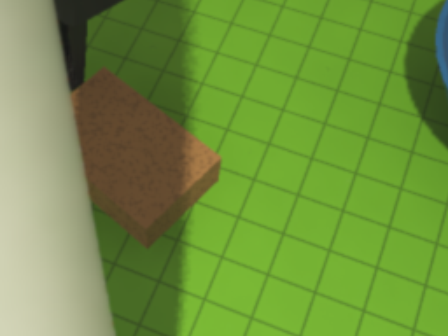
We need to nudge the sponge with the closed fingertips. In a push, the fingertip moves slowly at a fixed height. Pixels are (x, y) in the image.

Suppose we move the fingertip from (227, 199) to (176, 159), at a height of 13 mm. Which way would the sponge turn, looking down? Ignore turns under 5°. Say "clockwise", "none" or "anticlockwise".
anticlockwise
